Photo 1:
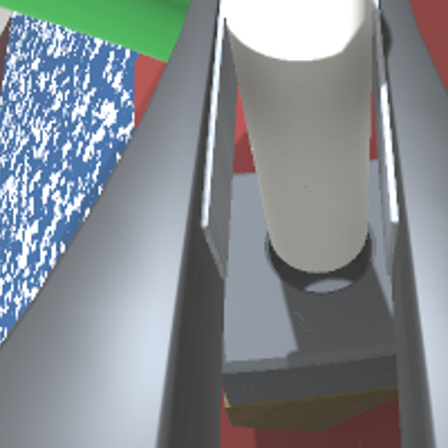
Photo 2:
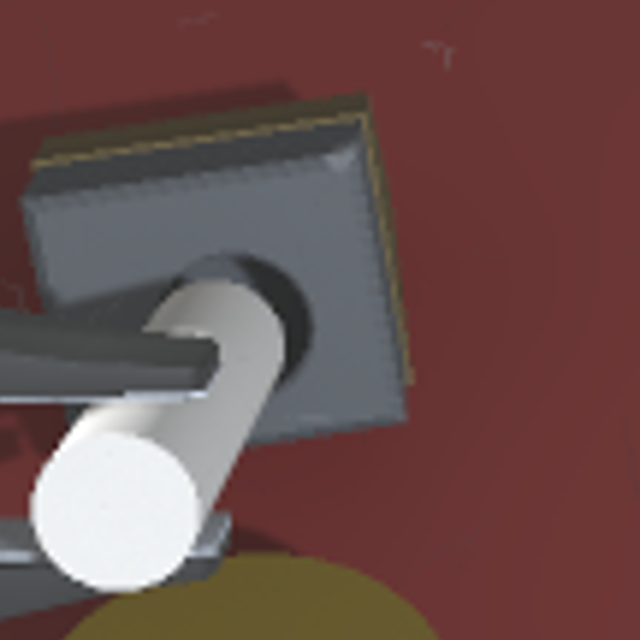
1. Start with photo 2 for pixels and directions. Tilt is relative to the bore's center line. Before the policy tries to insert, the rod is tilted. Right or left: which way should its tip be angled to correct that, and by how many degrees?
Left, 4 degrees

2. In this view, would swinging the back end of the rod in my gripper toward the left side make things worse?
Yes

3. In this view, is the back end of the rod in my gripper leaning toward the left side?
Yes

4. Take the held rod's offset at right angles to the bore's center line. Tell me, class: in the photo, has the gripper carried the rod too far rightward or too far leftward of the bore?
It has carried it too far leftward.

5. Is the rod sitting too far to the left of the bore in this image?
Yes
